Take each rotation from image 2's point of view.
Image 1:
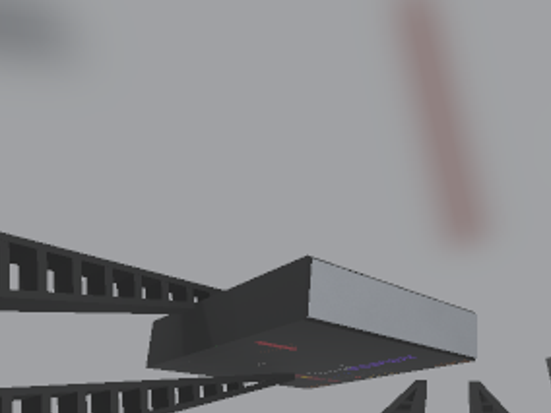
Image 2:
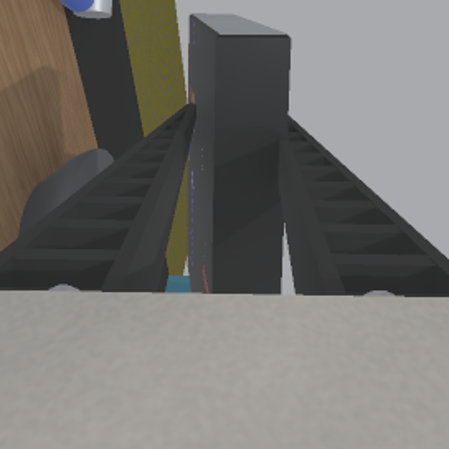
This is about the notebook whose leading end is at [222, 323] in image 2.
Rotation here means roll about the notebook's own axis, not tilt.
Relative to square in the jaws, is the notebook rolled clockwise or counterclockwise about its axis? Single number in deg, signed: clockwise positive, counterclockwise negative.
-11
